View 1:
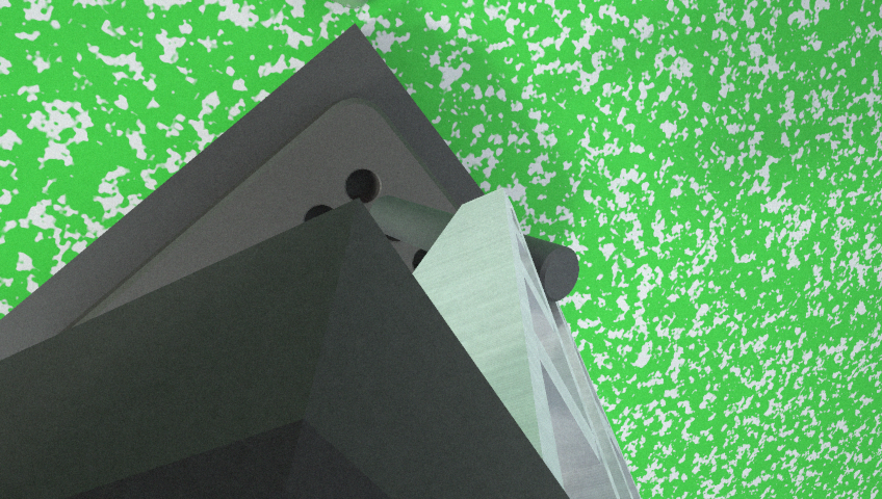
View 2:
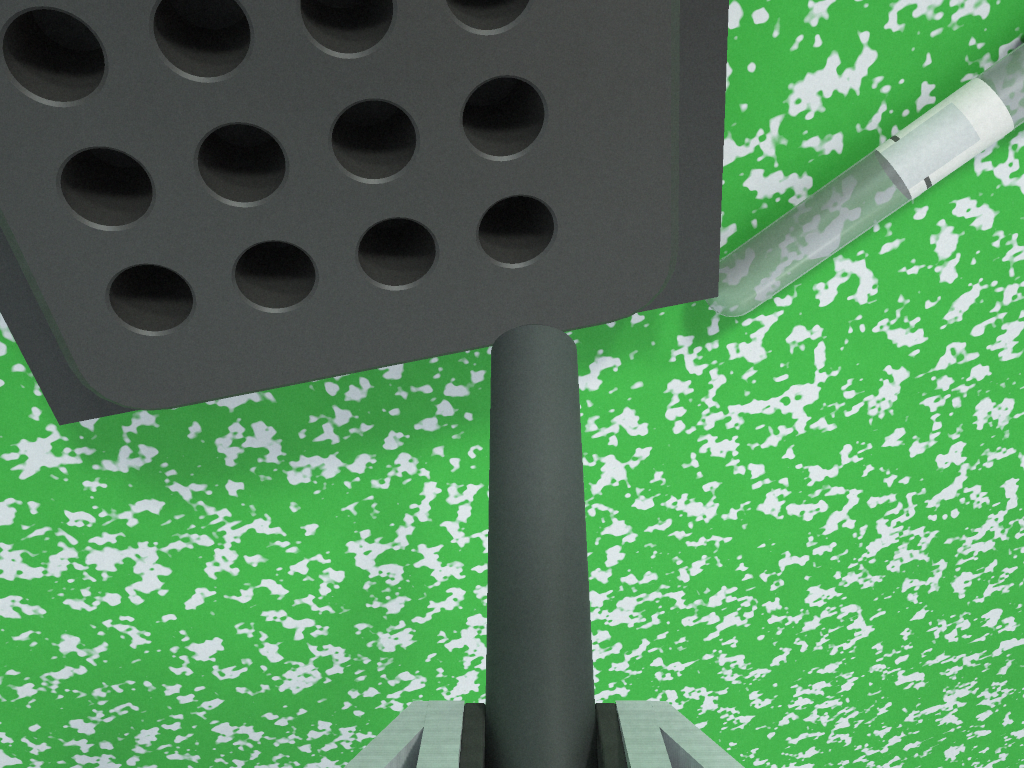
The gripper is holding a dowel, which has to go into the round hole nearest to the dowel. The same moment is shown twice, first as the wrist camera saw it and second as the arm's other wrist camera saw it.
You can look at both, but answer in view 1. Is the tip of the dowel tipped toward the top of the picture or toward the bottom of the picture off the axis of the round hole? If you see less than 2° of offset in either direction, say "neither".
neither
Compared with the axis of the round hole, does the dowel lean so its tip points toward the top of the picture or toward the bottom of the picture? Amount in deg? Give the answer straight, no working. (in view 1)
up, 1.1°
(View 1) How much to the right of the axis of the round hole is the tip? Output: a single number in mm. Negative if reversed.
0.8
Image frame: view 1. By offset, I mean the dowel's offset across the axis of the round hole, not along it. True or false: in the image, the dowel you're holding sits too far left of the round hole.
False
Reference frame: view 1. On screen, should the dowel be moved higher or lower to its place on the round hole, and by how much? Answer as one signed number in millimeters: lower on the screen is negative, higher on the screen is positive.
+3.1 mm
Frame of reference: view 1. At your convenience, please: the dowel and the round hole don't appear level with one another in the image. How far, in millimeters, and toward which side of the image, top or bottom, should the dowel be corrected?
Toward the top, 3.1 mm
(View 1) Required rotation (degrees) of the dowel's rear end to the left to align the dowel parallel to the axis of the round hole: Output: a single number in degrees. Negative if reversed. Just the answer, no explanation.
17.5
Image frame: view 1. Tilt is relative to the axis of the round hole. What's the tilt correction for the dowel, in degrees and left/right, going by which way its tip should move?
17.5° right
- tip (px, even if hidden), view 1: [385, 213]
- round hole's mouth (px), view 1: [363, 186]
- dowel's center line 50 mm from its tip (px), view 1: [542, 268]
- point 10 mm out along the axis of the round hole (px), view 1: [369, 191]
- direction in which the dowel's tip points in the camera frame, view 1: [-0.58, -0.22, 0.78]
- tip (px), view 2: [533, 348]
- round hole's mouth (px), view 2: [517, 232]
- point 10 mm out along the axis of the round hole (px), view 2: [533, 276]
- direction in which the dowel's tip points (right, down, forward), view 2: [0.00, -0.79, 0.61]
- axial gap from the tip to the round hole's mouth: 24.9 mm
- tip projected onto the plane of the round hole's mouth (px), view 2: [492, 227]
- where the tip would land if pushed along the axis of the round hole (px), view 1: [366, 197]
